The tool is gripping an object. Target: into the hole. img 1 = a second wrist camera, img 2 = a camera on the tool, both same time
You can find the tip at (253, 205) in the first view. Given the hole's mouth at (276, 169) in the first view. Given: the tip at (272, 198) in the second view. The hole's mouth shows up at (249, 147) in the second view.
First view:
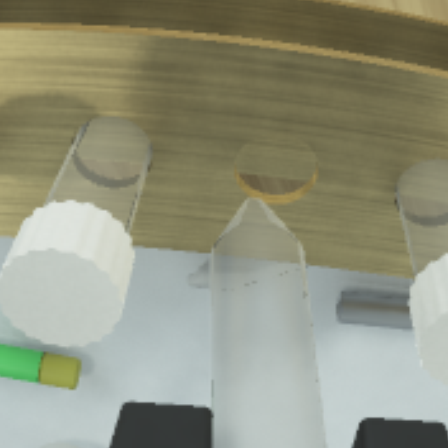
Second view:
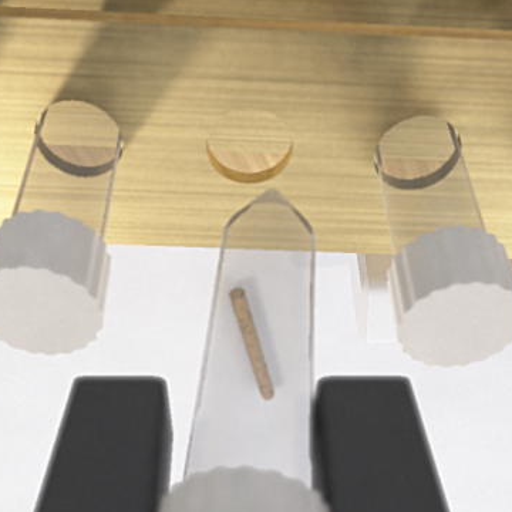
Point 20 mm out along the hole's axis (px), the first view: (275, 248)
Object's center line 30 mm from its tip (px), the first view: (264, 384)
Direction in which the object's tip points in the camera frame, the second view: [0.07, -0.71, 0.70]

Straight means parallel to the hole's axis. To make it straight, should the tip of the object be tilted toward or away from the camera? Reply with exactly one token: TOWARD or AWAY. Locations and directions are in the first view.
AWAY

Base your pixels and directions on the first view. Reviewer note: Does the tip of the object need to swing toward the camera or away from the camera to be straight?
The tip needs to swing 7° away from the camera.
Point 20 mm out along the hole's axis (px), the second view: (250, 240)

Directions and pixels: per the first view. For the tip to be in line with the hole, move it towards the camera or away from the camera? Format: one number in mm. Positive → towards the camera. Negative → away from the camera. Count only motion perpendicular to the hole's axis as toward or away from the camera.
-0.5

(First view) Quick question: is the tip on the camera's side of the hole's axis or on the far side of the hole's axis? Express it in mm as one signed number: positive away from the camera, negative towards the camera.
-0.5
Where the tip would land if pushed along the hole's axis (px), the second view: (270, 149)
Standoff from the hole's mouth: 11.0 mm
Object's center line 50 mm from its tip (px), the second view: (246, 507)
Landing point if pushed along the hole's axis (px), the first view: (256, 165)

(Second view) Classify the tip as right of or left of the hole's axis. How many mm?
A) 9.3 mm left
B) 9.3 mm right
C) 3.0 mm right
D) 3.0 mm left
C
